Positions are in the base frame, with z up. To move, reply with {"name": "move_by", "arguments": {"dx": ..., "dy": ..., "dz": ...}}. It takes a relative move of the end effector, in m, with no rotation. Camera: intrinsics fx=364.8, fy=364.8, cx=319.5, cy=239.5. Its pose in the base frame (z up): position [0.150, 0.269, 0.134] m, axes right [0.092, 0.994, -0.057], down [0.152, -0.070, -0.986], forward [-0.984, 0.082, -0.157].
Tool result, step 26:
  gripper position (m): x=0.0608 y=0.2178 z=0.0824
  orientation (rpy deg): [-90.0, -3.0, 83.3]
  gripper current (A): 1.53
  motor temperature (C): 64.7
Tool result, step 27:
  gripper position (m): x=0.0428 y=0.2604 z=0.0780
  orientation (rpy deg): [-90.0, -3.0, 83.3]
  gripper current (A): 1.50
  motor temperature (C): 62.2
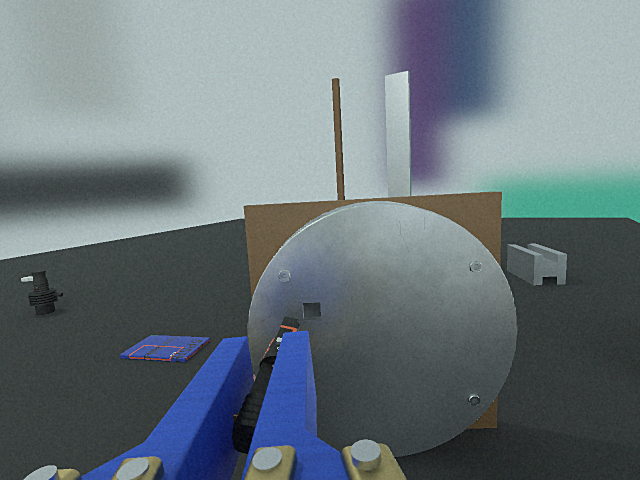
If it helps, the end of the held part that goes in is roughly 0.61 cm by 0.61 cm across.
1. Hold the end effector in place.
{"name": "move_by", "arguments": {"dx": 0.0000, "dy": 0.0000, "dz": 0.0000}}

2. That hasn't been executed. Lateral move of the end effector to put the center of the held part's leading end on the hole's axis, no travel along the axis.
{"name": "move_by", "arguments": {"dx": 0.0009, "dy": 0.0078, "dz": 0.0035}}
